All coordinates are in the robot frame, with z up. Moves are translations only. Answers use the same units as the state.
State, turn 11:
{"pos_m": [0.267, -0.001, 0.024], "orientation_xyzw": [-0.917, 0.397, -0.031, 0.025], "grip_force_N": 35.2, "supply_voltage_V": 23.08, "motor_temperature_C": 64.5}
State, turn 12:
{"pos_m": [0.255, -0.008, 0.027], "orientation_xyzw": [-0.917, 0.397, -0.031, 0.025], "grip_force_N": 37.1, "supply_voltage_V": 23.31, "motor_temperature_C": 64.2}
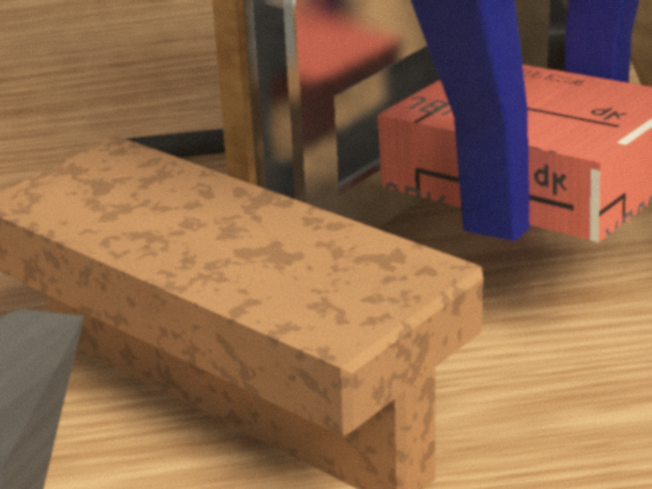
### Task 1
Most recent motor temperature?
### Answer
64.2 C
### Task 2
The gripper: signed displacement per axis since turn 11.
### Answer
[-0.012, -0.007, 0.003]
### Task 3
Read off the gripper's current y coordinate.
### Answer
-0.008 m
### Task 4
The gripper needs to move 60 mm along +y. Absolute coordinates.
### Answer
[0.255, 0.052, 0.027]
